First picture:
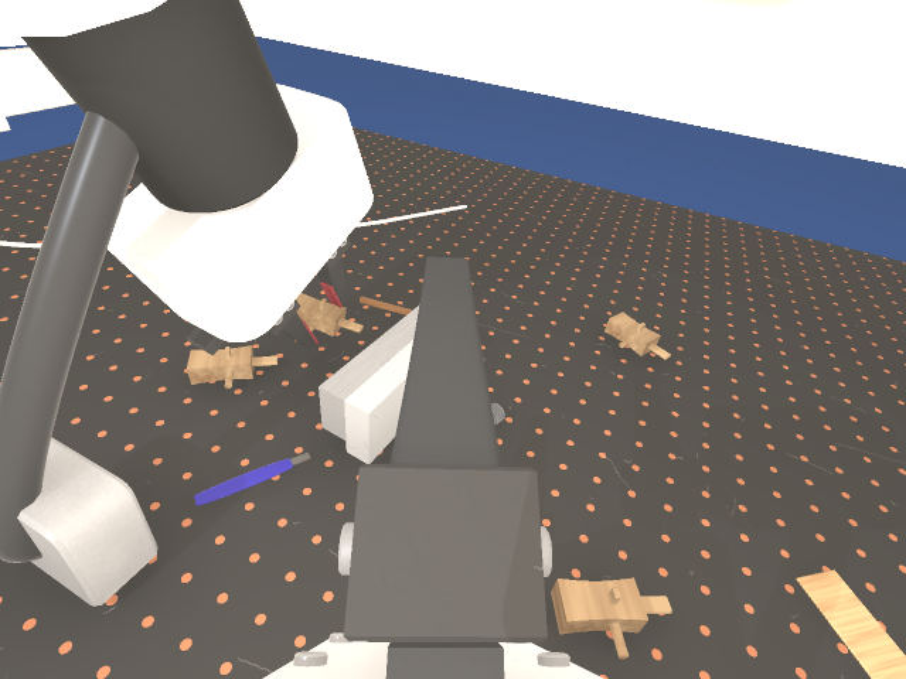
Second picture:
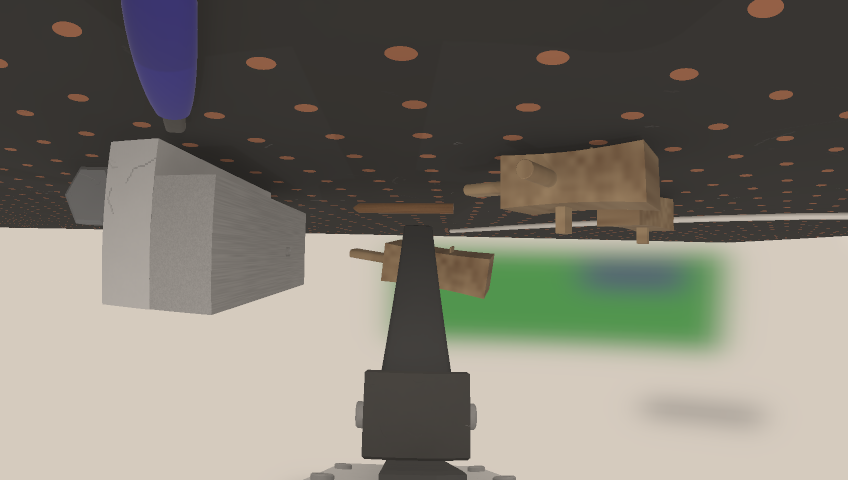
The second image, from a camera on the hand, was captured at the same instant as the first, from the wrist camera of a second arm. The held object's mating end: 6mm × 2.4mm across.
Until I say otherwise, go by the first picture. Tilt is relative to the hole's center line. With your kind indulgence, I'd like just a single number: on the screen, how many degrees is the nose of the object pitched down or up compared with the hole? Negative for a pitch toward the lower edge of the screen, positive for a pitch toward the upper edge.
+6°
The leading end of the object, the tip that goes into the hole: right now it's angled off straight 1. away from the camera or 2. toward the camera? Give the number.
1
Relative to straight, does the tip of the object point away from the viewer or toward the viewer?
away
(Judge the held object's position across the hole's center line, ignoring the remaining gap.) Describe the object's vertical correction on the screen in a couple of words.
Move it up
